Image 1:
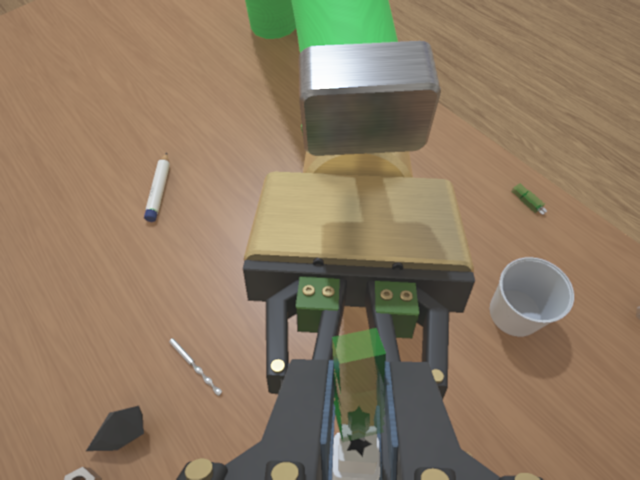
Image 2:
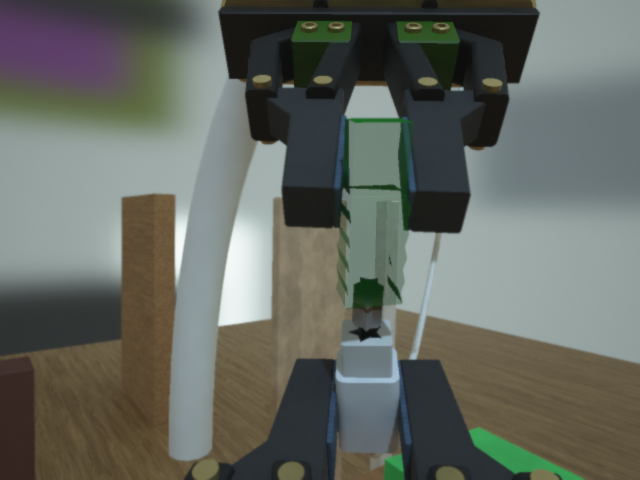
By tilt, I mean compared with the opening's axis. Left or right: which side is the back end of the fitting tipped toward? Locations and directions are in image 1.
Left

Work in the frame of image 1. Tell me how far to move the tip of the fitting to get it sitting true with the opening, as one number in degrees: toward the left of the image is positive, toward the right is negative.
4°

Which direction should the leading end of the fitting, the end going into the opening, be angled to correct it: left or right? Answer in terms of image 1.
left

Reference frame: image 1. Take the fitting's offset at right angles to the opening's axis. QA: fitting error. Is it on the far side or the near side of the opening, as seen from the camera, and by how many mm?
Far side, 1.6 mm

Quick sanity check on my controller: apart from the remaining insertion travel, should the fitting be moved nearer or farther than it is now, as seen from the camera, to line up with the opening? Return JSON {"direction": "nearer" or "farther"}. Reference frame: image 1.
{"direction": "nearer"}

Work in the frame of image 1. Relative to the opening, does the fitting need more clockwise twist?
Yes.

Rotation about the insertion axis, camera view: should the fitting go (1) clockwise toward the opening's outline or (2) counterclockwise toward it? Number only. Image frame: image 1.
1

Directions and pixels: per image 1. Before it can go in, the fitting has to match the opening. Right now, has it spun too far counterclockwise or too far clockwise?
counterclockwise
